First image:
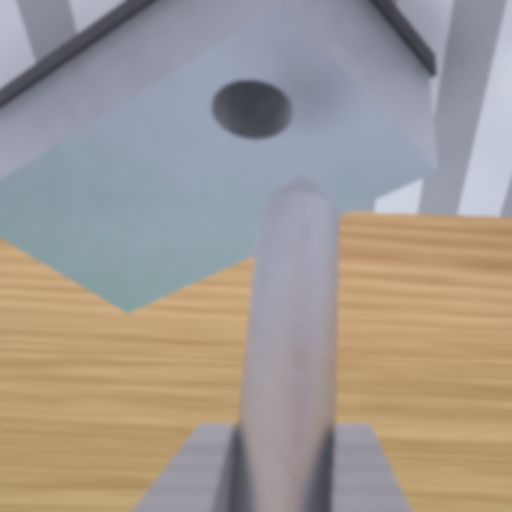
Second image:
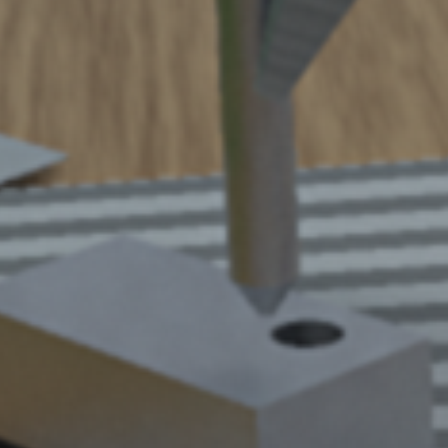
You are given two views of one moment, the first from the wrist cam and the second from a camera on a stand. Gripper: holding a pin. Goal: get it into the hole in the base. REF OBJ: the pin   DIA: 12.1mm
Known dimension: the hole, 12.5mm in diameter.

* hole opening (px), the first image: (252, 110)
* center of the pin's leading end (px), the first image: (301, 181)
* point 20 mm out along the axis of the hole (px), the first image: (240, 210)
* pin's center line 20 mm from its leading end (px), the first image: (294, 288)
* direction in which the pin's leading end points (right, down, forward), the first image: [0.00, -0.75, 0.66]
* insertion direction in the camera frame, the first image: [0.00, -0.75, 0.66]
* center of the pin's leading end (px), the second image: (266, 313)
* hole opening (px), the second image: (307, 333)
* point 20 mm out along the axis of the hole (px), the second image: (302, 225)
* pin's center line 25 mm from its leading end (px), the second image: (259, 175)
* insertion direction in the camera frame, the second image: [0.11, 0.95, 0.31]
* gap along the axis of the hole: 7.5 mm
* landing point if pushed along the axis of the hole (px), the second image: (268, 354)
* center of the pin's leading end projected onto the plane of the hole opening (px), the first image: (303, 147)

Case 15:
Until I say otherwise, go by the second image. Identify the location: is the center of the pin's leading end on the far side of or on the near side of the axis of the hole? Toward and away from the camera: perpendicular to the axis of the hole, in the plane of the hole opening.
near side

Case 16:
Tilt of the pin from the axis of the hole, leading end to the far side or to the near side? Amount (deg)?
0.0 deg

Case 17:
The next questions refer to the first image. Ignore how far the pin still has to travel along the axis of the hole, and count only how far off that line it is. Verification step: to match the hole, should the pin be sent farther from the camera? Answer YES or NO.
NO

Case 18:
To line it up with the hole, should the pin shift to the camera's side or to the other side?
the camera's side

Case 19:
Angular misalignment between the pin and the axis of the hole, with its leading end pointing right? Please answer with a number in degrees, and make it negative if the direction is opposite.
0.0

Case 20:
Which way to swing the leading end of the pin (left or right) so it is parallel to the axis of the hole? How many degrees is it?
0.0 deg
